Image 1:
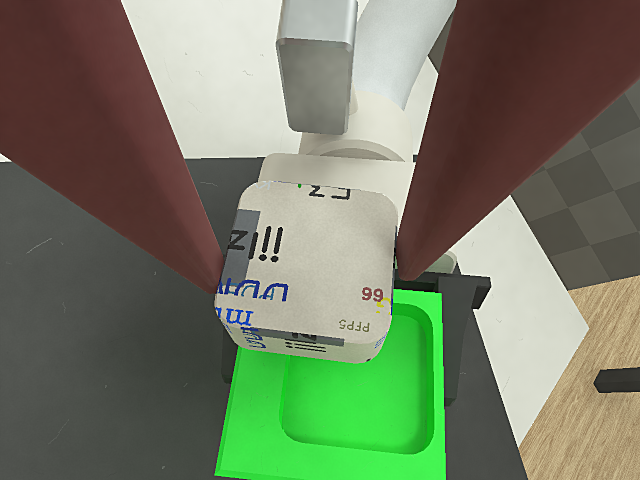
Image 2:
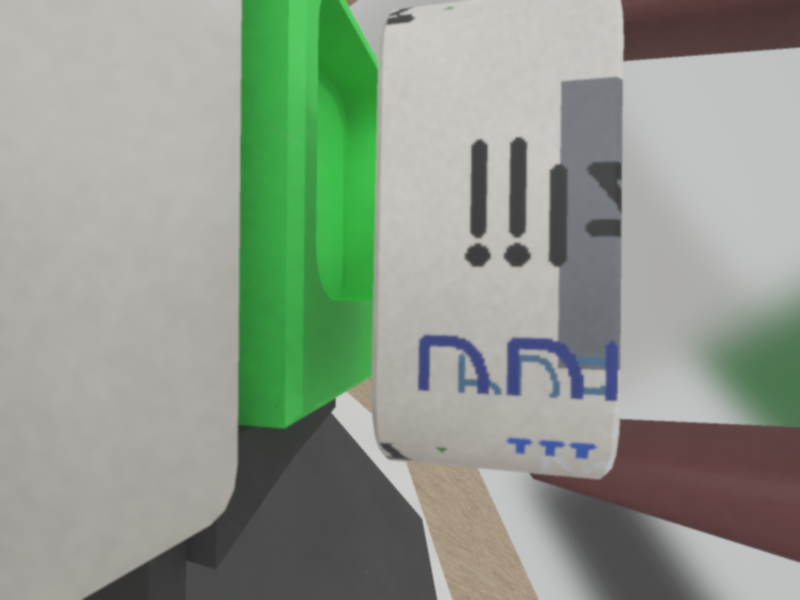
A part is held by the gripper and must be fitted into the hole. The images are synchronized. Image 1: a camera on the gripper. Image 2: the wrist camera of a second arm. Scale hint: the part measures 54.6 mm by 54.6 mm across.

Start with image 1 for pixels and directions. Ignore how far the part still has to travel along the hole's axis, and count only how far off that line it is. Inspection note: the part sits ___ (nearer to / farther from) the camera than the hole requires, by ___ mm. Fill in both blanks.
Farther from, 25.7 mm

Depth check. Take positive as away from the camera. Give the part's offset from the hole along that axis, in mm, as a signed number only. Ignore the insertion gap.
+25.7

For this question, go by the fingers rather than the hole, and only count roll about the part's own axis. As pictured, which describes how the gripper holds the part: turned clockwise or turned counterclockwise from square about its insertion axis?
It's held turned clockwise from square.

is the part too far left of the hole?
yes

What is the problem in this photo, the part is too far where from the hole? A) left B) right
A

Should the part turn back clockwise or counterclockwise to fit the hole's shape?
counterclockwise

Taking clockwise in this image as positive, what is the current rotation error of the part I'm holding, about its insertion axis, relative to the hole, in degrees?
+2°
